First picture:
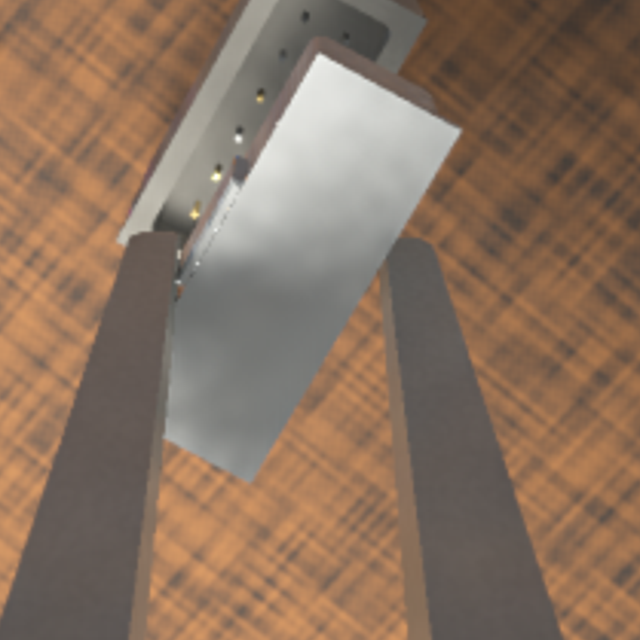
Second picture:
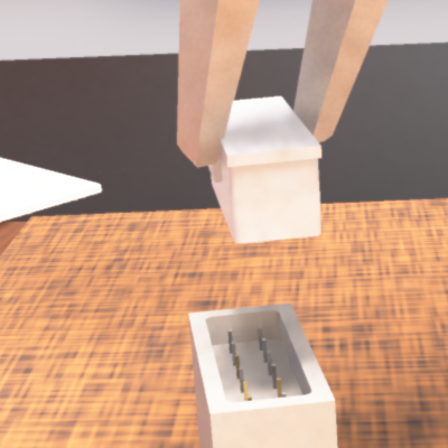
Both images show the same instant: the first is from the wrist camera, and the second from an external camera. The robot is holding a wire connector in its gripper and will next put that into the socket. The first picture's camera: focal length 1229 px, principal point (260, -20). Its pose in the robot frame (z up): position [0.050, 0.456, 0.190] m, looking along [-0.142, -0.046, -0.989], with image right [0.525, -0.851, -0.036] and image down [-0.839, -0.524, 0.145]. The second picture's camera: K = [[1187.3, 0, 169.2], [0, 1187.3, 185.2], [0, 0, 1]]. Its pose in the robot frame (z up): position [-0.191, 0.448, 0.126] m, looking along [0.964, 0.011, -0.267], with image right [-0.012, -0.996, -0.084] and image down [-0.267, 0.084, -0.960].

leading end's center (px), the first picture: (286, 219)
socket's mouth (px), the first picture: (269, 132)
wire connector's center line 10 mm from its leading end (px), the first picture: (284, 253)
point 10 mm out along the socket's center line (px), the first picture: (266, 154)
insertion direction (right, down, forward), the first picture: [0.04, -0.15, 0.99]
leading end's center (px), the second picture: (262, 207)
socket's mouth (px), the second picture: (254, 352)
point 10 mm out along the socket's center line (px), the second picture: (250, 301)
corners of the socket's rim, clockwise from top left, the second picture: (204, 317), (278, 309), (313, 394), (226, 403)
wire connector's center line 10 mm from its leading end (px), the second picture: (258, 153)
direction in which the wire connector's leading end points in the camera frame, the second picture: [0.08, 0.96, 0.27]
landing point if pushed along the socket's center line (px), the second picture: (271, 351)
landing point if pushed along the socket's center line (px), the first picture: (289, 146)
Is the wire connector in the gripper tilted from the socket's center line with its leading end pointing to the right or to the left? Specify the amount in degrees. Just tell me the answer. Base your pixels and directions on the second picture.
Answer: 0°
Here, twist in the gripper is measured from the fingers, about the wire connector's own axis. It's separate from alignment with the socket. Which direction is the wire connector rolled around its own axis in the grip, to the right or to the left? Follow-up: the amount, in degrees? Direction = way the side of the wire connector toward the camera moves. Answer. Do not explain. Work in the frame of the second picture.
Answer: 27° left
